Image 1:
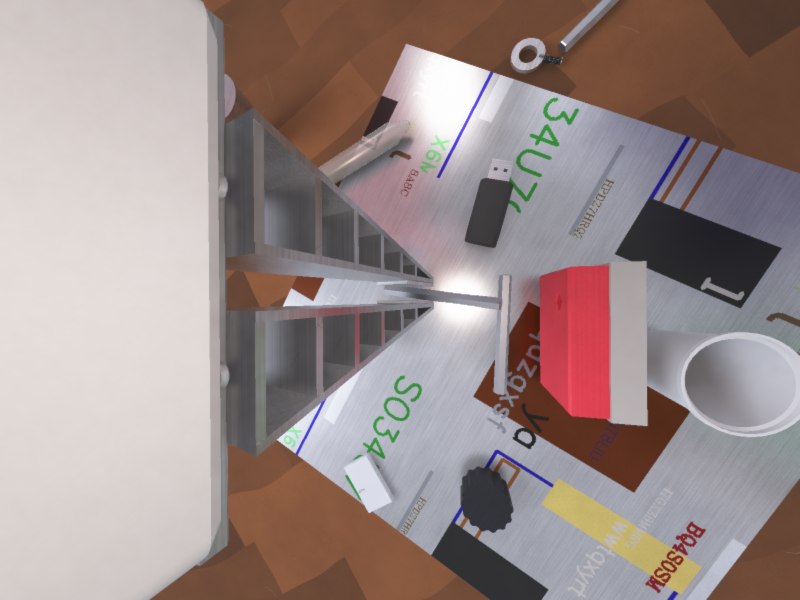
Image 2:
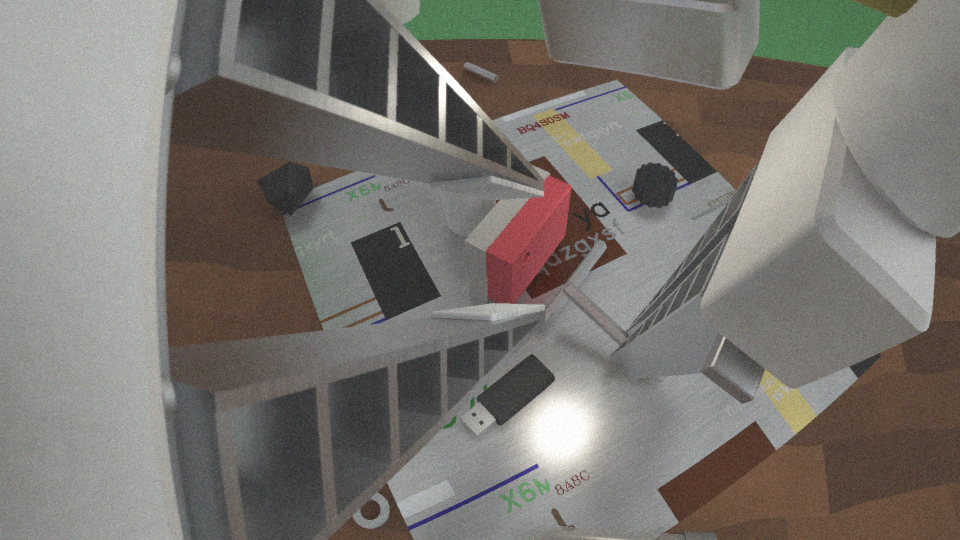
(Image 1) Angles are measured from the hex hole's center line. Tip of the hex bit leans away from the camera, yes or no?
No
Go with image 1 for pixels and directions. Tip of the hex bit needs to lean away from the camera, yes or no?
Yes
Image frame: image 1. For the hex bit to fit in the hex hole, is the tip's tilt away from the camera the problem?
No
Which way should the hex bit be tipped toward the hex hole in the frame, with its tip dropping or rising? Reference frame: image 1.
rising
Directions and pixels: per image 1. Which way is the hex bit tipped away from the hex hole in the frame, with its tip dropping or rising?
dropping
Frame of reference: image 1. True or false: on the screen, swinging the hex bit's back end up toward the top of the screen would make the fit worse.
True
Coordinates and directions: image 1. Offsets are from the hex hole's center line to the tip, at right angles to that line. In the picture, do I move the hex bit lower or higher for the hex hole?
Move it higher in the picture.
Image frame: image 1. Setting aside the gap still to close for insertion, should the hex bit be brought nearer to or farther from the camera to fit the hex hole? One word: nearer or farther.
nearer
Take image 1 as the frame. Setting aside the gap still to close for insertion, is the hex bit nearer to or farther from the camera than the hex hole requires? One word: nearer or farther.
farther
